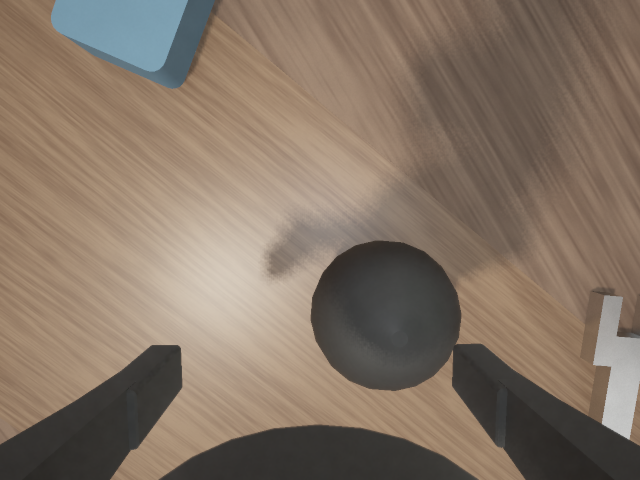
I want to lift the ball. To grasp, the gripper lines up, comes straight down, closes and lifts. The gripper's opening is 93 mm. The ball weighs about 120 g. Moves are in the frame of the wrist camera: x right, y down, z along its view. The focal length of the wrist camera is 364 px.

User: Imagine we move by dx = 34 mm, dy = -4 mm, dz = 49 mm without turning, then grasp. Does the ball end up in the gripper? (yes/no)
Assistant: yes

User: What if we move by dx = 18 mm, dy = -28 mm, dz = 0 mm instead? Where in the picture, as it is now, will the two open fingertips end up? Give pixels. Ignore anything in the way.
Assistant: [234, 285] and [504, 284]

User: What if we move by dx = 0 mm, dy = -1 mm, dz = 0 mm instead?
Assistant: [182, 364] and [452, 363]

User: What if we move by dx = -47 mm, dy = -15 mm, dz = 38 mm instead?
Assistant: [108, 305] and [316, 304]

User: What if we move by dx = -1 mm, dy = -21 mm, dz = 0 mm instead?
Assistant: [180, 305] and [449, 304]
